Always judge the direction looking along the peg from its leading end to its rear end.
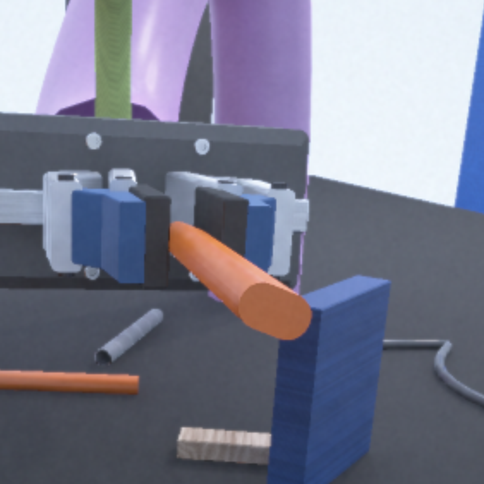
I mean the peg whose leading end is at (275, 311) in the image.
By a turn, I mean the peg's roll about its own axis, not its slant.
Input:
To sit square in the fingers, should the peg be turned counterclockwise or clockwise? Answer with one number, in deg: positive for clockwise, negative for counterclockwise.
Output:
-20

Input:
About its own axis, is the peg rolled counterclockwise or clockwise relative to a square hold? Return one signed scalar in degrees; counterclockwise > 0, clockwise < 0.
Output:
-20
